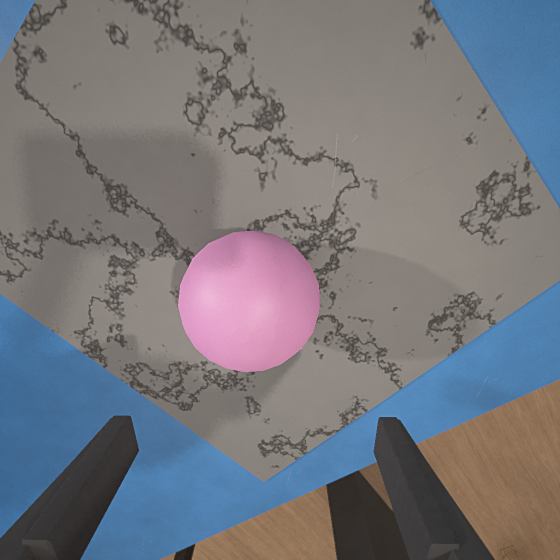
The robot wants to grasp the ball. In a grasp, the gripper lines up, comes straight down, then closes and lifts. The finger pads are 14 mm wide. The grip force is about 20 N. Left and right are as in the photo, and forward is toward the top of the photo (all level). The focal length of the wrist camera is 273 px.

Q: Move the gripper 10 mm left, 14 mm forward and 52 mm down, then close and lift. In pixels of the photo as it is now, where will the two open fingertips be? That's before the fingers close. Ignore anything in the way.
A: [162, 326] and [326, 327]

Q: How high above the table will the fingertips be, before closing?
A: 35 mm

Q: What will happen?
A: It's held firmly, and lifts cleanly.

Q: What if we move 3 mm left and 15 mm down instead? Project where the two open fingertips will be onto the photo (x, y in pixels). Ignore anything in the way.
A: [146, 402] and [356, 403]

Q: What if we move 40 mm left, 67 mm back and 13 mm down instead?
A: [93, 512] and [268, 514]

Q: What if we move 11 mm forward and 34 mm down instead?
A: [169, 352] and [355, 352]

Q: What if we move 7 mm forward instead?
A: [132, 418] and [377, 419]

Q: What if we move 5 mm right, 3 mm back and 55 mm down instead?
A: [195, 351] and [351, 352]

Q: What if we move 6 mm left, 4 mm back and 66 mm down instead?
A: [184, 342] and [329, 342]

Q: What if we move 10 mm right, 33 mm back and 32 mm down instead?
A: [198, 427] and [367, 428]
